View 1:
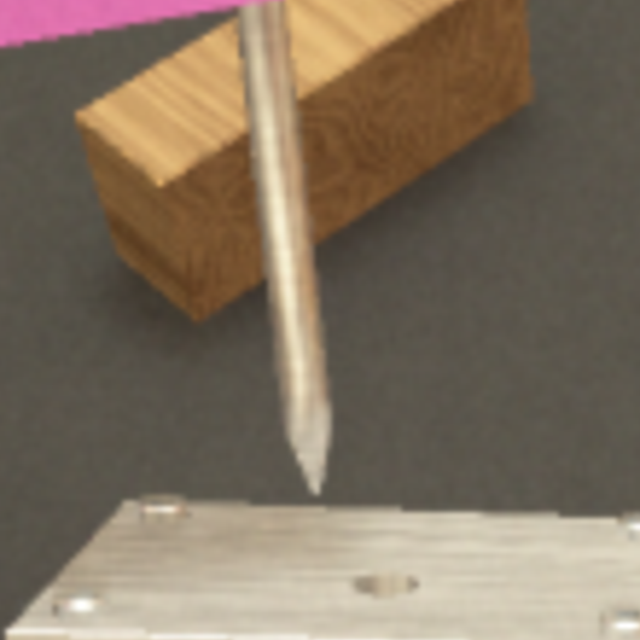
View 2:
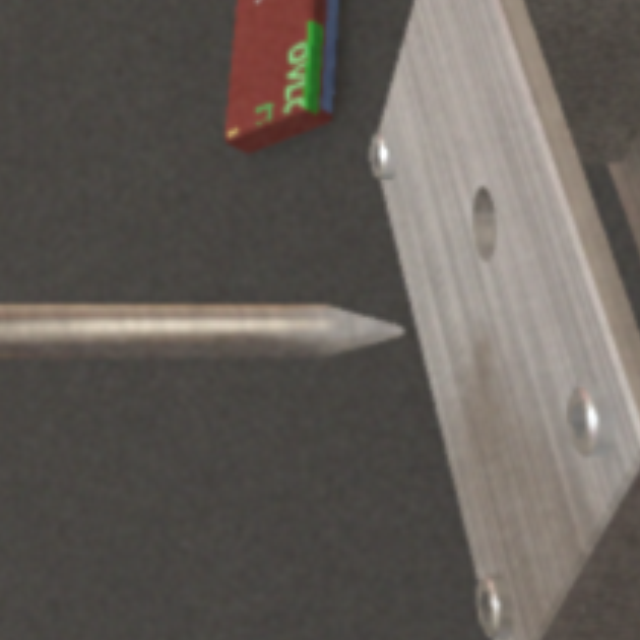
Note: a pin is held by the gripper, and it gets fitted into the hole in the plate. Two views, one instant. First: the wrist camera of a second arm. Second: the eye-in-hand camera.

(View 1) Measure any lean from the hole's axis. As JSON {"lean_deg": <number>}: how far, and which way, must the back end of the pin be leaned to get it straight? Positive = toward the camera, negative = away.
{"lean_deg": -4}

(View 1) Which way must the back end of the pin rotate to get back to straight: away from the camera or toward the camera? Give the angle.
Away from the camera, 4°

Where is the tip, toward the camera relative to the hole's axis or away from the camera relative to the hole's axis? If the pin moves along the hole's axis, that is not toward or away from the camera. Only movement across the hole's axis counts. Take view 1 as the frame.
away

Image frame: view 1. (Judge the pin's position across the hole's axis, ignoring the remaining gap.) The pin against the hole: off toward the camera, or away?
away
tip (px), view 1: [315, 491]
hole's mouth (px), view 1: [385, 584]
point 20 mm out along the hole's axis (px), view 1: [380, 385]
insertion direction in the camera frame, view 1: [-0.04, 0.93, 0.37]
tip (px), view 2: [402, 331]
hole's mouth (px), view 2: [484, 224]
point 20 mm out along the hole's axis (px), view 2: [254, 225]
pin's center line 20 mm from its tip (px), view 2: [177, 331]
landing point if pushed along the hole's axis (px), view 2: [489, 331]
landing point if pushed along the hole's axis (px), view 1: [318, 563]
